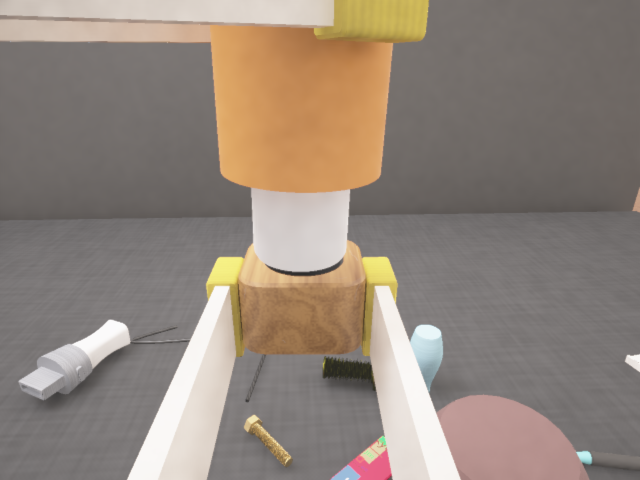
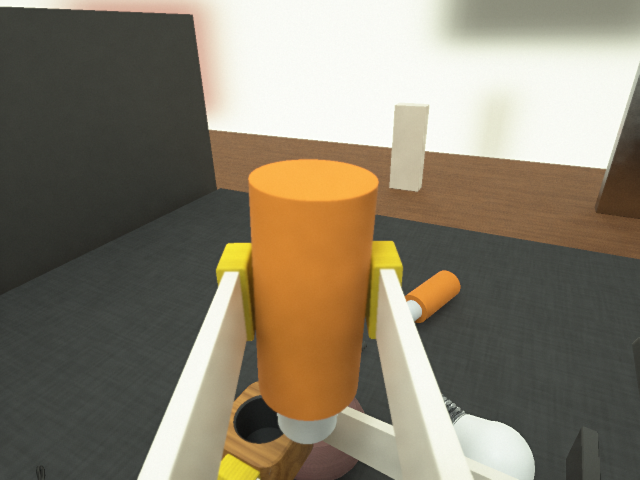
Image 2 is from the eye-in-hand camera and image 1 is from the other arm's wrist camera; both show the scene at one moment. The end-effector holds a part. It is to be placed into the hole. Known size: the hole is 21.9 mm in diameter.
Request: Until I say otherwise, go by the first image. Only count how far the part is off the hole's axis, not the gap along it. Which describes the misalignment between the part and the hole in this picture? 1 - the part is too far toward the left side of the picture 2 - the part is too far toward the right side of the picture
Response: 1

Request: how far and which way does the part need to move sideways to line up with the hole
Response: 1 mm right

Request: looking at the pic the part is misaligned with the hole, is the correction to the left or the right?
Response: to the right

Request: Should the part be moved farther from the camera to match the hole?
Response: Yes

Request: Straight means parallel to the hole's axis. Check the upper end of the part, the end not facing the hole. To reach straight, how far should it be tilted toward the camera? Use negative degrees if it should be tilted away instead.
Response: -2°
